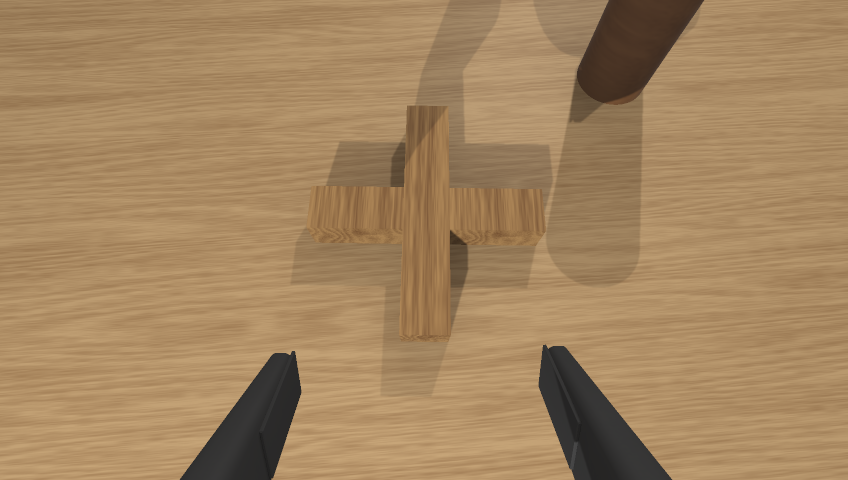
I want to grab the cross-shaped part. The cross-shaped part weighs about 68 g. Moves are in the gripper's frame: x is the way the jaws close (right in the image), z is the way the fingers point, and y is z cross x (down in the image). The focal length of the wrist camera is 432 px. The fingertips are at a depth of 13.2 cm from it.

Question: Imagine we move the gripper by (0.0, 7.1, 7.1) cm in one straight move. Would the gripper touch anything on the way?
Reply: Yes

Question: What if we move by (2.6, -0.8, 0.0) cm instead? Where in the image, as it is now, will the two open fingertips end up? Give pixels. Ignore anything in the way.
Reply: (383, 347) and (629, 341)

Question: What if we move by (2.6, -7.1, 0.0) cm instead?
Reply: (368, 133) and (672, 128)

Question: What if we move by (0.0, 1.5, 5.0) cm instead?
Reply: (331, 320) and (505, 316)

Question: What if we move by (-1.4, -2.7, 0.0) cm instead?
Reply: (237, 297) and (500, 291)
